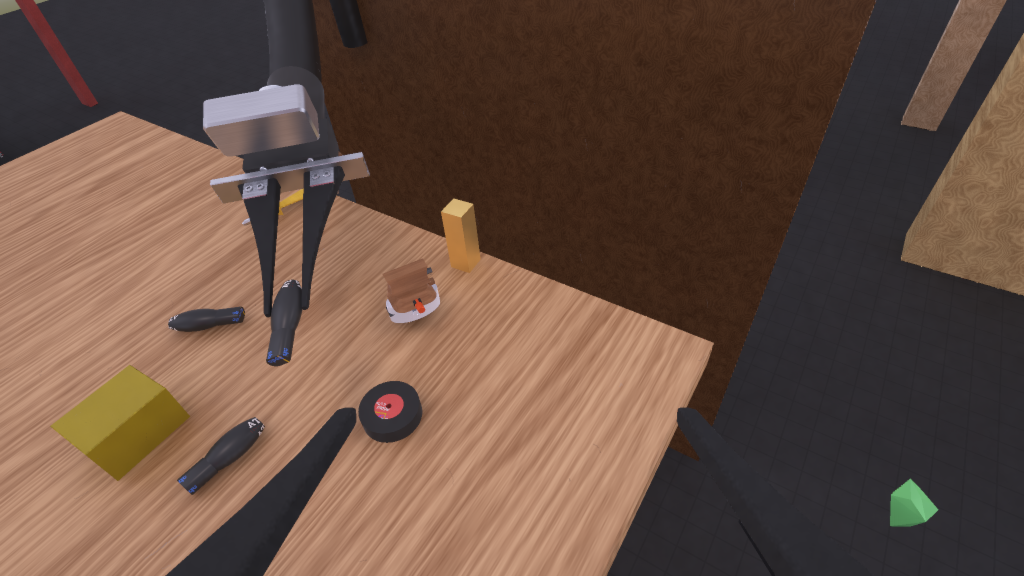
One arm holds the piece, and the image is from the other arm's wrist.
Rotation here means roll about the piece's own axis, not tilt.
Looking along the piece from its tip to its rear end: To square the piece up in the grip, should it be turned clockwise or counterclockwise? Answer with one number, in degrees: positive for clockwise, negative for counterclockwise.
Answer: 23.9
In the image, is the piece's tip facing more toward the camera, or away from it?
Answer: toward
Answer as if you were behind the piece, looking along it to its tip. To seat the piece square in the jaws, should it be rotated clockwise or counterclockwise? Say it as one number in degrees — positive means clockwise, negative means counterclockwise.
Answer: -23.9
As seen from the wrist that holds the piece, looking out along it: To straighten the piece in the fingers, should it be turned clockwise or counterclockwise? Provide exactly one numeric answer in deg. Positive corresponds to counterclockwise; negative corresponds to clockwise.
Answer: 23.9
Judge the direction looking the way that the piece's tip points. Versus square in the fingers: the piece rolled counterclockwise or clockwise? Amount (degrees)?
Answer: clockwise, 23.9 deg
